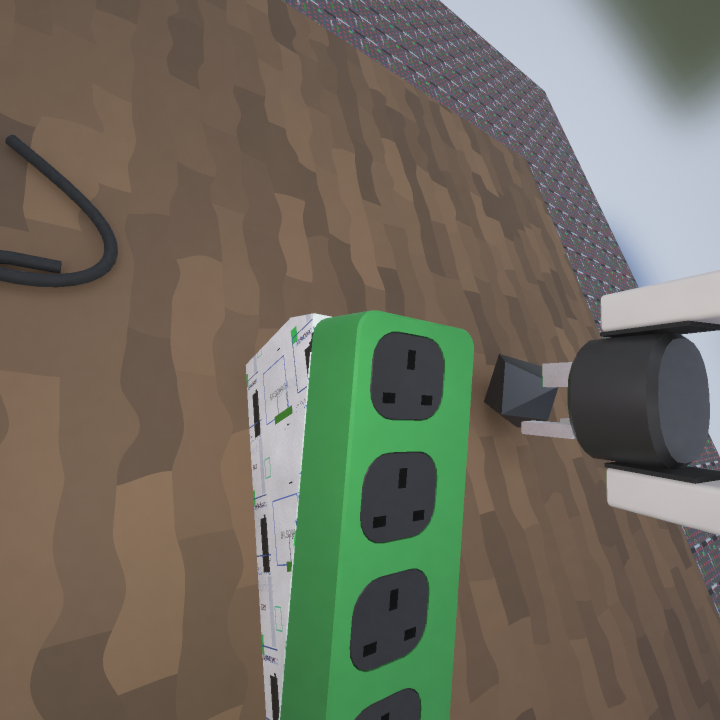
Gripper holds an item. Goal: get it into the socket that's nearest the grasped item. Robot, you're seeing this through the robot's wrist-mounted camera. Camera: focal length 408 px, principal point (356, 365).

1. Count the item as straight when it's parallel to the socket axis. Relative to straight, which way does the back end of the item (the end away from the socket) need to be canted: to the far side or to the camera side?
Far side
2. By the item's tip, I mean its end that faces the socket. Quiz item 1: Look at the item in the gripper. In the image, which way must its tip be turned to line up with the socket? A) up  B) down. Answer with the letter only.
A
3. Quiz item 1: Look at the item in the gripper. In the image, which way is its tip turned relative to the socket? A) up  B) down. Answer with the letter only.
B
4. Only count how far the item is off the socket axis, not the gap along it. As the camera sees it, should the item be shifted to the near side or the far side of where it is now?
the near side
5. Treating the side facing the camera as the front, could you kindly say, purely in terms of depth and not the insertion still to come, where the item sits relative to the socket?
Behind it
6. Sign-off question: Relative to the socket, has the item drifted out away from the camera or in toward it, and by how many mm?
Out away from the camera, 13.0 mm
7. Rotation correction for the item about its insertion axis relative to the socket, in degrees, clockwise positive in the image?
+3
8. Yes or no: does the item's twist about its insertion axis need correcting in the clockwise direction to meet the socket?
Yes
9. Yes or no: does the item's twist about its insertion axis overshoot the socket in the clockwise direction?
No
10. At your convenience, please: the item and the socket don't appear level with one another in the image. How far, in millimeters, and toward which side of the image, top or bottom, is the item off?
Toward the bottom, 4.7 mm
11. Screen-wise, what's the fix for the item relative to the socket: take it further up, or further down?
Take it further up on the screen.
